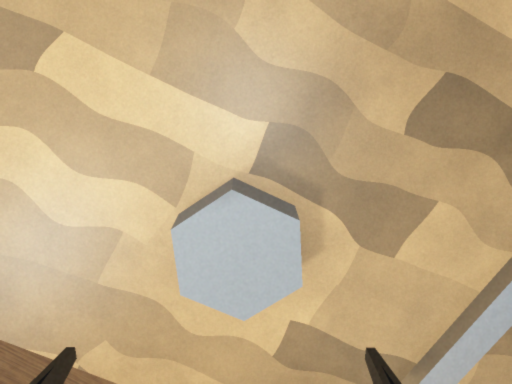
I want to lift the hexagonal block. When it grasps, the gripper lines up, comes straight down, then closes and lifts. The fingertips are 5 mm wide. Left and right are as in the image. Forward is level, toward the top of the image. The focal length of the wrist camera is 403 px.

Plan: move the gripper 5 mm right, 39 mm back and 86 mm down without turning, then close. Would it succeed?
No.

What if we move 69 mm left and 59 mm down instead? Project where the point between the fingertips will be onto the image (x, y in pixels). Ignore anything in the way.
(90, 273)

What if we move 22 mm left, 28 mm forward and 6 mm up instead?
(148, 295)
